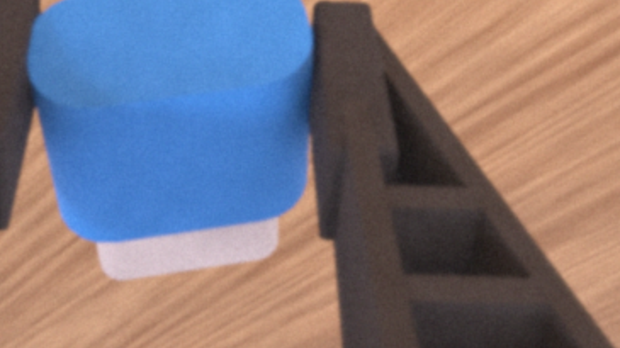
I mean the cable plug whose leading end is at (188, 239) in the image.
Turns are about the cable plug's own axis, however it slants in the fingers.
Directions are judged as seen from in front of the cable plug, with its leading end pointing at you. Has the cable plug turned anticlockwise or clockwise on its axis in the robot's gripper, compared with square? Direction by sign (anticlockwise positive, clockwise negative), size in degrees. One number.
-9
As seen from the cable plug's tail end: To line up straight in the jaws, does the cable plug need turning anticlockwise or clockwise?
Clockwise
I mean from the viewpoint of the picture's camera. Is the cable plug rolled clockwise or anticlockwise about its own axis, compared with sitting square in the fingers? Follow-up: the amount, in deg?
9° anticlockwise
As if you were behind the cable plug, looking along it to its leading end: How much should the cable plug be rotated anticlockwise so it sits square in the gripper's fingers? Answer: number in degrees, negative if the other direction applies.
-9
